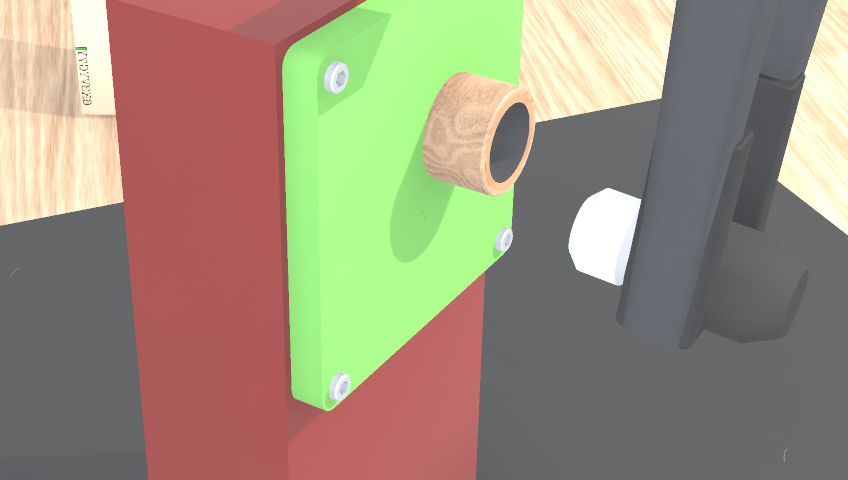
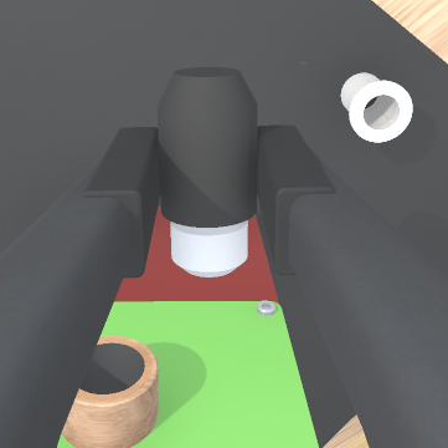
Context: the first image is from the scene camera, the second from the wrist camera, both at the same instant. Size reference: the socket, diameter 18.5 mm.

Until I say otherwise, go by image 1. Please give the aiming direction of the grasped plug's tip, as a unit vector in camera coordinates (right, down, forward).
[-0.87, -0.34, 0.35]

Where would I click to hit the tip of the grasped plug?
[582, 225]

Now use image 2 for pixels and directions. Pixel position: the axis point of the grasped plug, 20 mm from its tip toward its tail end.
[208, 183]

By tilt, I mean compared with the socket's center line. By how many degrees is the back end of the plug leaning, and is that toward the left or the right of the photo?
2°, toward the left.

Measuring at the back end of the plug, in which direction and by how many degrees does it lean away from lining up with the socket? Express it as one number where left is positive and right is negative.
+2°

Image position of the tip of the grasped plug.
[209, 264]

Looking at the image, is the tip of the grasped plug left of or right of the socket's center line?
right

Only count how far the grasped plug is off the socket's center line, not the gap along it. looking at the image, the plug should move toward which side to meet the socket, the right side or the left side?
the left side

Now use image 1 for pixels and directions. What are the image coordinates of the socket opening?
[509, 142]

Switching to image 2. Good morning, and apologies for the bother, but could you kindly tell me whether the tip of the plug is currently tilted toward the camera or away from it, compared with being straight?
Toward

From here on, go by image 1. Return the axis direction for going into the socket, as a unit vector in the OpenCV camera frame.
[-0.85, -0.28, 0.44]

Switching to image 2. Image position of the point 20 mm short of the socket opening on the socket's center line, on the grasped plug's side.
[105, 300]

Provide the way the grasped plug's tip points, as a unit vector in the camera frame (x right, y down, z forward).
[0.01, 0.96, 0.28]

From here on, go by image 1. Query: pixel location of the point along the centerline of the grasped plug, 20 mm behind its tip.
[673, 259]

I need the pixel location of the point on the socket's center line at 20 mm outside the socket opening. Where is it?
[590, 166]

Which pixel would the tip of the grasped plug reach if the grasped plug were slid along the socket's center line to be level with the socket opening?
[453, 185]

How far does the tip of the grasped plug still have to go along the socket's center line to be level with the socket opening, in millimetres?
30 mm

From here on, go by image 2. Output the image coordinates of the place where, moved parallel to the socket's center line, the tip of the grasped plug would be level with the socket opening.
[205, 367]

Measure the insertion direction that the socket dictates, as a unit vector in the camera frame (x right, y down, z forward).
[-0.04, 0.93, 0.36]

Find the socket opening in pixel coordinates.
[107, 367]

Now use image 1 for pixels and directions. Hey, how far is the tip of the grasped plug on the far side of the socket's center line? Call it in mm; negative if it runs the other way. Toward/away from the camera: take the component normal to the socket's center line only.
-21

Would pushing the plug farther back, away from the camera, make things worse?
No
